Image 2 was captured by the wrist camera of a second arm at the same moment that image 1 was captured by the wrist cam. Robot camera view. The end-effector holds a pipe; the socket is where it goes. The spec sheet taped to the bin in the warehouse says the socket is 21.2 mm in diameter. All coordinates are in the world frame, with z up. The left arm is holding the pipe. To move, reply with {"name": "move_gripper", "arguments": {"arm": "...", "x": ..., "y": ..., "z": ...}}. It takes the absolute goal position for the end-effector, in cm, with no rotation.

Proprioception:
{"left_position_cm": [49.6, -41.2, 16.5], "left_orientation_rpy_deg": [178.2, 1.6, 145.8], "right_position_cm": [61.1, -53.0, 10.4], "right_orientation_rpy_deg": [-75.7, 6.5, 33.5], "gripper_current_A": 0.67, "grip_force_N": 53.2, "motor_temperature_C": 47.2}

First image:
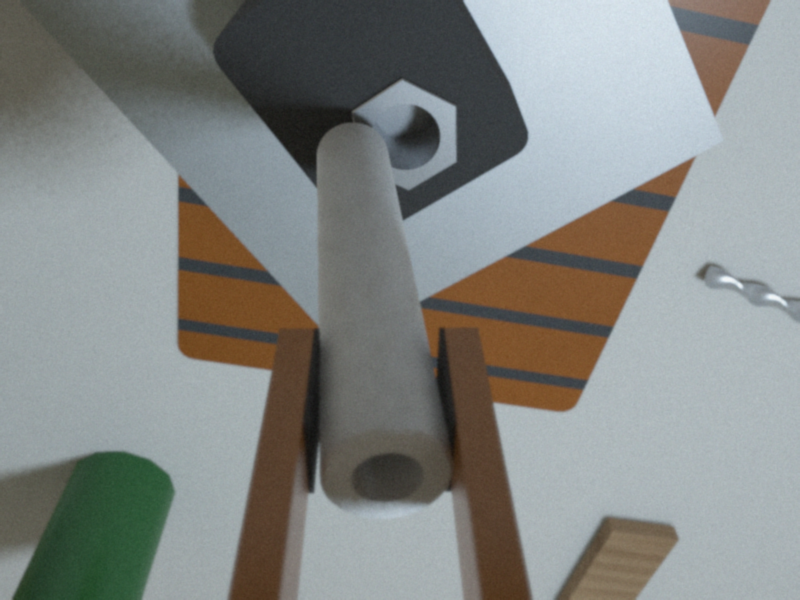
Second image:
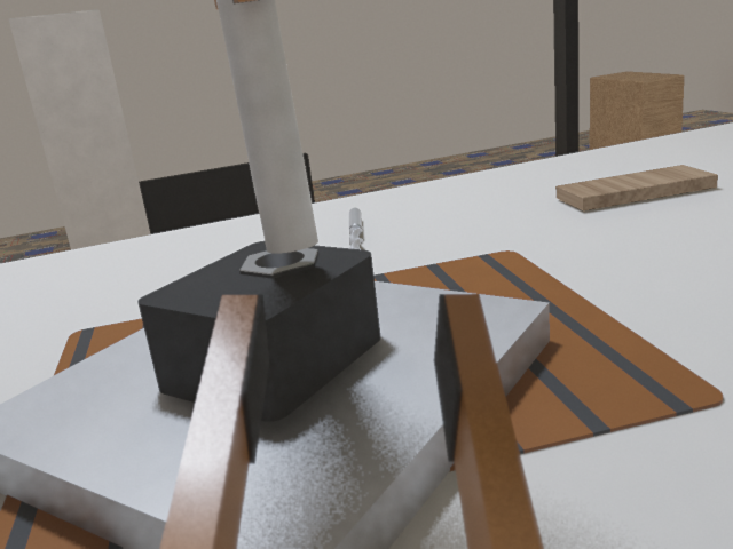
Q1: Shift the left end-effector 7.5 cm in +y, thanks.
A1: {"name": "move_gripper", "arguments": {"arm": "left", "x": 49.6, "y": -33.7, "z": 16.5}}
